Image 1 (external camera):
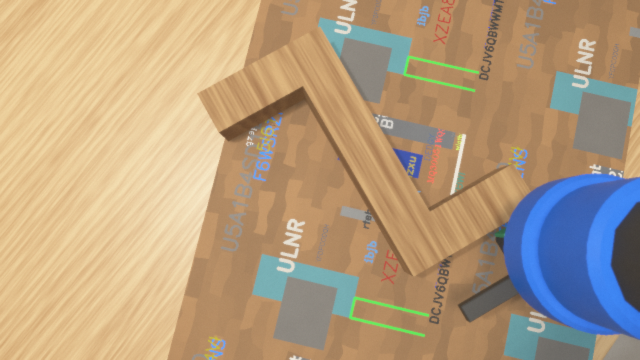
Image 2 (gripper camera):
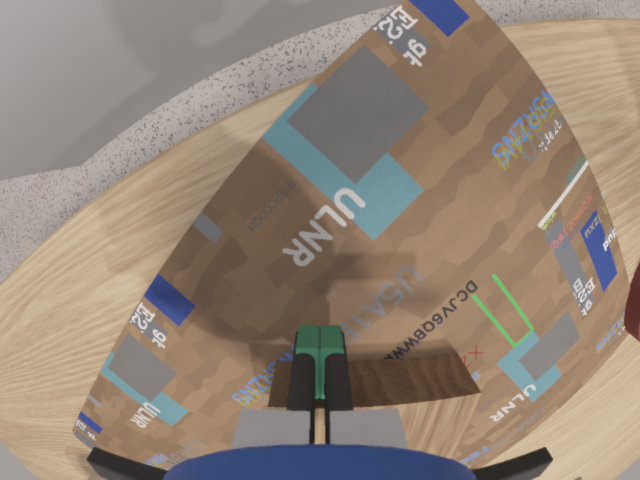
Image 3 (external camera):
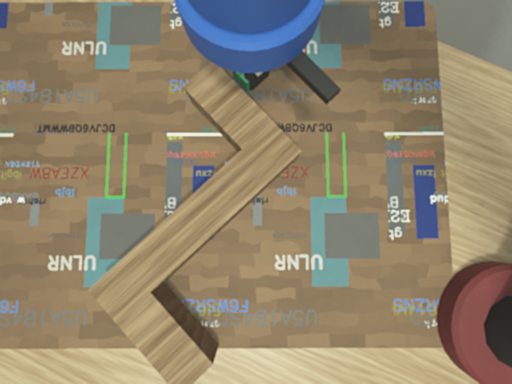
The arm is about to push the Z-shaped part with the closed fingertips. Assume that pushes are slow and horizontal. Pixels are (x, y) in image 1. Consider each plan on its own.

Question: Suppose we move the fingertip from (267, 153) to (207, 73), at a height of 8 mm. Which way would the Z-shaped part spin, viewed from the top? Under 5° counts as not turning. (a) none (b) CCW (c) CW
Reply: c

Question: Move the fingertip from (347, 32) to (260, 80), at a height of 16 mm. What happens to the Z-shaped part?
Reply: It slides, and turns counterclockwise by about 25° (seen from above).

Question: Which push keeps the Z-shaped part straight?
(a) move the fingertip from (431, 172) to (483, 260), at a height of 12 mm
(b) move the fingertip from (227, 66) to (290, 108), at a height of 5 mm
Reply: (b)

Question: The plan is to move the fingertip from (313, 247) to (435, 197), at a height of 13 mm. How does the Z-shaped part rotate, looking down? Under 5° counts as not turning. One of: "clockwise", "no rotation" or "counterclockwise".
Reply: counterclockwise

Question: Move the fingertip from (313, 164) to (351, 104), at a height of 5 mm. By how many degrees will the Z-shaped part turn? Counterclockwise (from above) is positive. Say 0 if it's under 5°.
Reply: -19

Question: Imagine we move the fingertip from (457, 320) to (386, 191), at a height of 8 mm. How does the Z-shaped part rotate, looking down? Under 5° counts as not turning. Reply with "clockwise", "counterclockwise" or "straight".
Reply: straight
